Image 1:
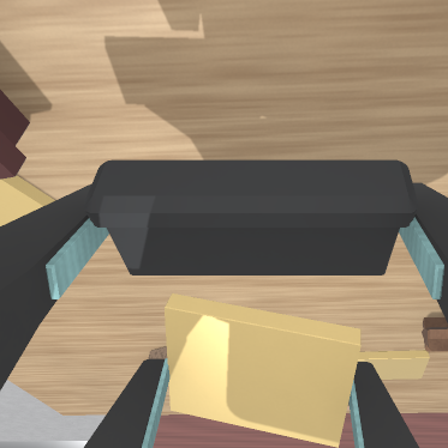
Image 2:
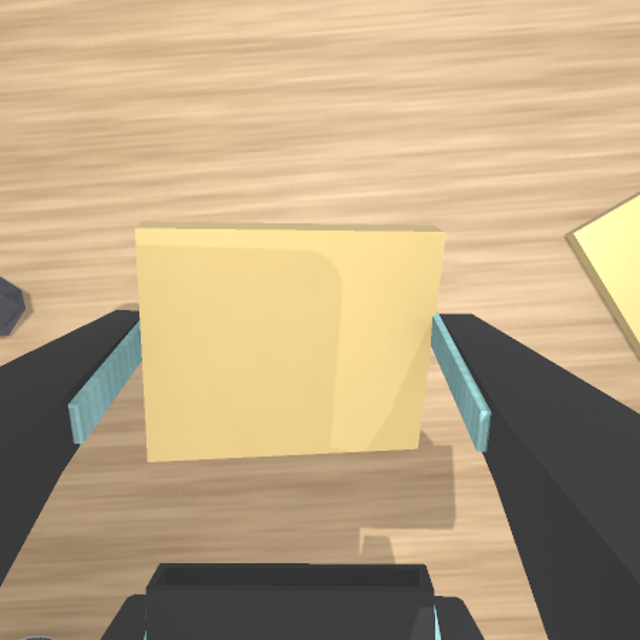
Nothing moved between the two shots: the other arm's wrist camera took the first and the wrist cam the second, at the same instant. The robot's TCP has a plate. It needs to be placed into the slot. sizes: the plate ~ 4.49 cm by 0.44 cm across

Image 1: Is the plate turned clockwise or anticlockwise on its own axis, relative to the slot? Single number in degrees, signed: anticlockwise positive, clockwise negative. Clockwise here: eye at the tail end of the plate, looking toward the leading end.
10
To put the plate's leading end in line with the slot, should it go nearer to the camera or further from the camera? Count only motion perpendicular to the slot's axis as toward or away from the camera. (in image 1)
further
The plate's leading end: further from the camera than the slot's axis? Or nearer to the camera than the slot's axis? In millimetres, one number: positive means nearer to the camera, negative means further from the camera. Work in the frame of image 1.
2.3
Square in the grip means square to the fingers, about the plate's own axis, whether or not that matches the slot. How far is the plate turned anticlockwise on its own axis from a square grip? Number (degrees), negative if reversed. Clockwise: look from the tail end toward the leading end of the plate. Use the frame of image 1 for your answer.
10
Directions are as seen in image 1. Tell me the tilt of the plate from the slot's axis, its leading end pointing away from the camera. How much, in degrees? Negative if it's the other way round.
18
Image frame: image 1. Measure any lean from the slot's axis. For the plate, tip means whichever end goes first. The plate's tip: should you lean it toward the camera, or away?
toward
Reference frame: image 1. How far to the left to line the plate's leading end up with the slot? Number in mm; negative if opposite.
-0.3
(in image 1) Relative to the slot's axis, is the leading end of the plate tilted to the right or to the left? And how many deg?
right, 6°
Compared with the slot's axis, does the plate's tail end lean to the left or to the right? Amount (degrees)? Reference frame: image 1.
left, 6°
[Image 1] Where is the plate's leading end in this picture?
(262, 317)
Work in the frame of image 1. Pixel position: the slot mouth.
(258, 256)
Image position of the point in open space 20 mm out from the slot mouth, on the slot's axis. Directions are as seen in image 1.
(261, 301)
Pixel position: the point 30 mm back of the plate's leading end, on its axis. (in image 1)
(255, 400)
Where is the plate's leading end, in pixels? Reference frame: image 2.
(286, 447)
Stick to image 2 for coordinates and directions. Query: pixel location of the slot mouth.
(289, 576)
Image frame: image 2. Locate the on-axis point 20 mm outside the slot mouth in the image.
(287, 460)
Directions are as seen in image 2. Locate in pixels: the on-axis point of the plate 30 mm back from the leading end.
(293, 281)
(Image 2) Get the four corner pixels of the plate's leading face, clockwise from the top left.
(151, 445), (409, 433), (417, 449), (147, 463)
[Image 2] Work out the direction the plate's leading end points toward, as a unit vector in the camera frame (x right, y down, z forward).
[-0.05, 0.95, 0.30]
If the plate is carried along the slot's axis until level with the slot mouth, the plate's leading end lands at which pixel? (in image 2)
(288, 585)
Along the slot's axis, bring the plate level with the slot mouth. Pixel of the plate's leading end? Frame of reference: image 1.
(257, 267)
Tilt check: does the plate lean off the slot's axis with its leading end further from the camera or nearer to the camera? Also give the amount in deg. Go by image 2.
further, 18°
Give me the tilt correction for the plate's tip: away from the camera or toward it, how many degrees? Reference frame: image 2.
Toward the camera, 18°
